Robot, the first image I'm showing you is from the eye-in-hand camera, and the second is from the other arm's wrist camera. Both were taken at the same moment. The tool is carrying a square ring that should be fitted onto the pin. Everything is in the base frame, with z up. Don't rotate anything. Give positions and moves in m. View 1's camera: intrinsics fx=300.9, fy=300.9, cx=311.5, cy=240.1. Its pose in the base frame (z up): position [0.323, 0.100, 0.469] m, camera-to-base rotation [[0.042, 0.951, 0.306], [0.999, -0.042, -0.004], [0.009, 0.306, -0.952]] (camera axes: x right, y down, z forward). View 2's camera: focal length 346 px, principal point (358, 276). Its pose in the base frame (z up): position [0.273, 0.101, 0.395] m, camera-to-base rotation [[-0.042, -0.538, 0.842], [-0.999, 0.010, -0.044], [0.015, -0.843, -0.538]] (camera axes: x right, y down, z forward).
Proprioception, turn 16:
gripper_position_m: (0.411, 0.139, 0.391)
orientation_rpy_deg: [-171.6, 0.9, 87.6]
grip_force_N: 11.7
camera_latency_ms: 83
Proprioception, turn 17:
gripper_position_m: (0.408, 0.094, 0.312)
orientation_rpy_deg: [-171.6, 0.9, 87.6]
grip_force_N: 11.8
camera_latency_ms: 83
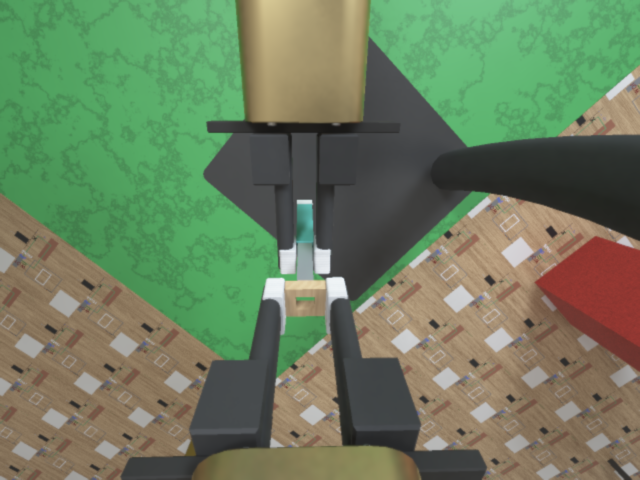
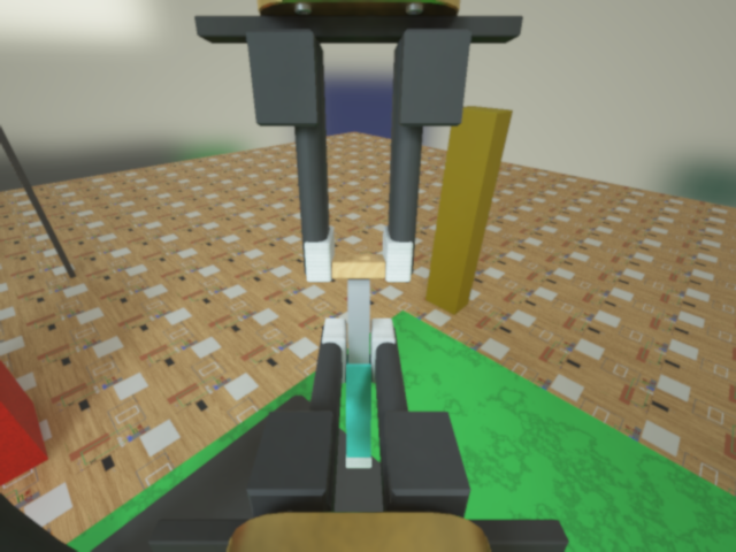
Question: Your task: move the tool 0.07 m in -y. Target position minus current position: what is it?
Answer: (0.000, -0.070, 0.000)
